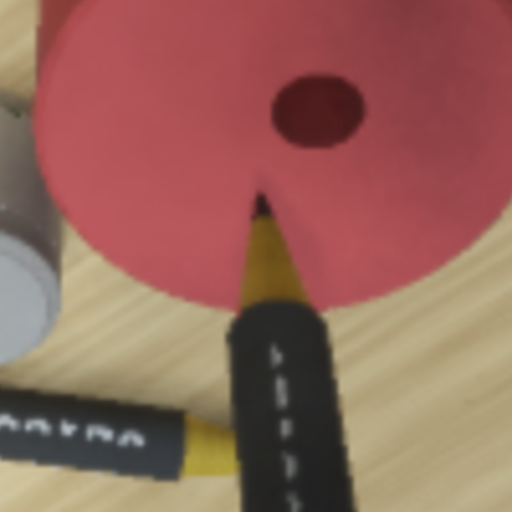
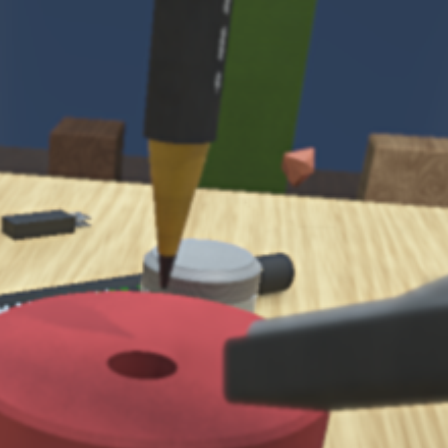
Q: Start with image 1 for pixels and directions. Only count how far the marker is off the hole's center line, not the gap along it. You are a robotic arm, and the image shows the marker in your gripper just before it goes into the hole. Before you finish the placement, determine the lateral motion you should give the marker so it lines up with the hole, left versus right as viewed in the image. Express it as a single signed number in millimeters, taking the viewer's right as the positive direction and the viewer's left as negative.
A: +9 mm
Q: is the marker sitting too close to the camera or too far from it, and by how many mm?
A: too far from the camera, 3 mm
